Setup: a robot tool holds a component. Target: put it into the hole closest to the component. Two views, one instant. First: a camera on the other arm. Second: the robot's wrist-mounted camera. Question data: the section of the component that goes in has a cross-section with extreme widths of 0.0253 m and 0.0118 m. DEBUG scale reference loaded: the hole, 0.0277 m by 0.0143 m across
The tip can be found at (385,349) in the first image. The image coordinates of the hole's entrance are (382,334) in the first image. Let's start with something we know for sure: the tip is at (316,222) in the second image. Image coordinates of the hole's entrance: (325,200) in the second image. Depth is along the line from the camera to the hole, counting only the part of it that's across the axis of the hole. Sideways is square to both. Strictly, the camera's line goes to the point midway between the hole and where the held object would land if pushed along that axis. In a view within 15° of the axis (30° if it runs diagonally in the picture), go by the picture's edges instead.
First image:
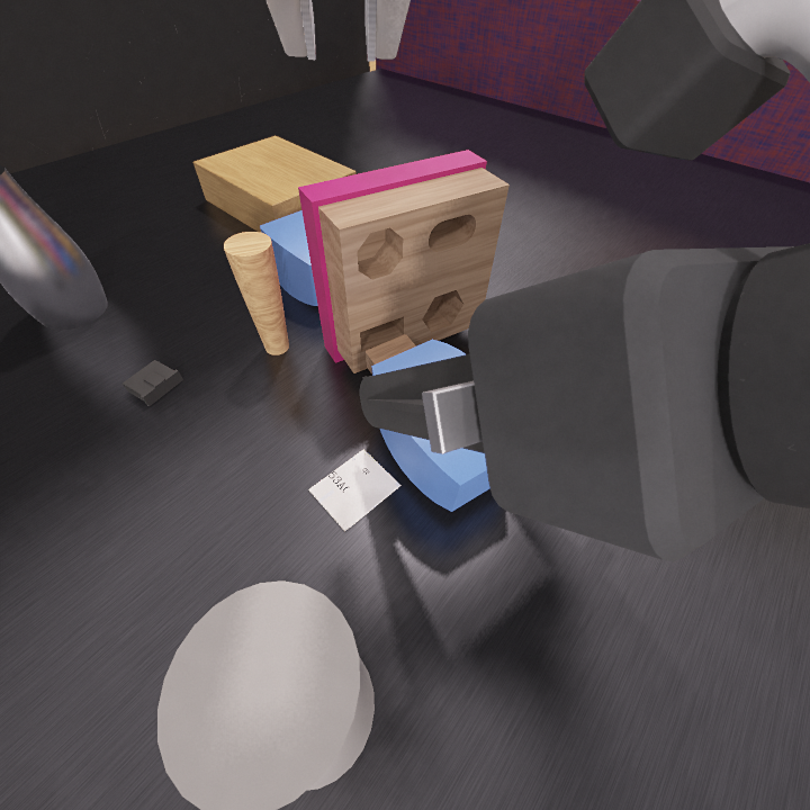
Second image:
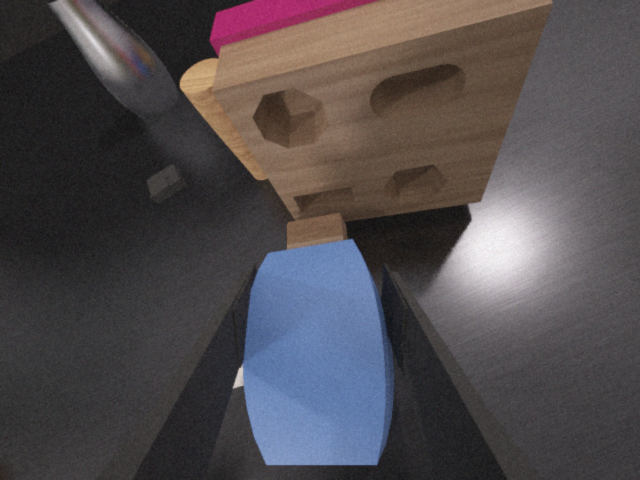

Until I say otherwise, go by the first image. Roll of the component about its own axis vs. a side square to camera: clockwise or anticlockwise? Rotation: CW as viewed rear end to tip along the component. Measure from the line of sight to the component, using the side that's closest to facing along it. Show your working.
Across its tip, its midline runs from (366,357) to (404,341)
Square to the camera, that would run from (368,363) to (402,335)
So it's rolled about 24° clockwise
So: Clockwise
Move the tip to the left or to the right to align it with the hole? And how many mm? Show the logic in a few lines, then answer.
Tip at (385,349), hole at (382,334)
Gap along the axis ≈ 11.4 mm
Pushed straight in, it lands at (375,337)
Its miss has a component of 7.3 px to the left
Scale that way ≈ 1.78 px/mm
Offset = 7.3 / 1.78 = 4.1 mm
So: Right, 4.1 mm
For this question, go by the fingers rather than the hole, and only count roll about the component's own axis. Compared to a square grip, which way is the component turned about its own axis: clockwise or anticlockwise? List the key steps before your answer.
Across its tip, its midline runs from (366,357) to (404,341)
Square in the fingers, that would run from (366,353) to (403,345)
So it's rolled about 16° anticlockwise
So: Anticlockwise
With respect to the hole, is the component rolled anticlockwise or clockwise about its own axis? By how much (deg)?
Anticlockwise, 2°
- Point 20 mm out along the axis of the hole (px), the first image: (400,355)
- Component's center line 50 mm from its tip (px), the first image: (436,414)
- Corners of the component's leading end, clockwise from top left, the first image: (365,350), (404,334), (403,348), (366,364)
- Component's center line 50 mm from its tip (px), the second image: (323,333)
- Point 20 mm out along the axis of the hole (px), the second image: (326,237)
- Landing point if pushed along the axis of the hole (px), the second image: (316,202)
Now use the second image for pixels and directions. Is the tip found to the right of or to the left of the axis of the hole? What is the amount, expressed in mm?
Left, 4.2 mm
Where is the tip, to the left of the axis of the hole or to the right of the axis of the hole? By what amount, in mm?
Left, 4.2 mm
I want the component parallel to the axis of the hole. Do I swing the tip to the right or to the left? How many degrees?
Right, 2°
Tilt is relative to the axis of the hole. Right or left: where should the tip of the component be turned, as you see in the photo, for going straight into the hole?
right
